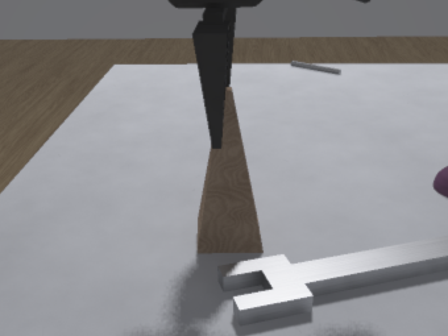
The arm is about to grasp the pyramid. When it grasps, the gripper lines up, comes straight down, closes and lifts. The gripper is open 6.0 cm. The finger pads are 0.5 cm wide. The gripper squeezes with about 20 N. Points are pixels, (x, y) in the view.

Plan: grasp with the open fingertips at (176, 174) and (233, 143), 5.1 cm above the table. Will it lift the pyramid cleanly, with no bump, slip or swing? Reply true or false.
false
